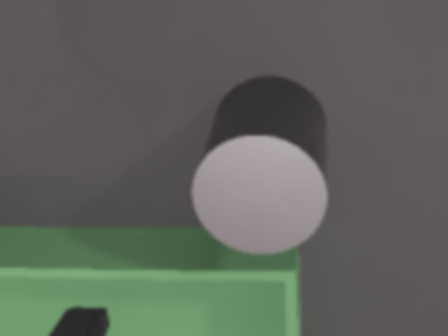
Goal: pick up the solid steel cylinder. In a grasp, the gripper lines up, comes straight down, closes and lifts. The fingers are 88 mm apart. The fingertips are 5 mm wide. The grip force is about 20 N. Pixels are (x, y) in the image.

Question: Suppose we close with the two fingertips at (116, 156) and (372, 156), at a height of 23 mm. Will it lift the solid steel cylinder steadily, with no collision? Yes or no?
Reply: Yes
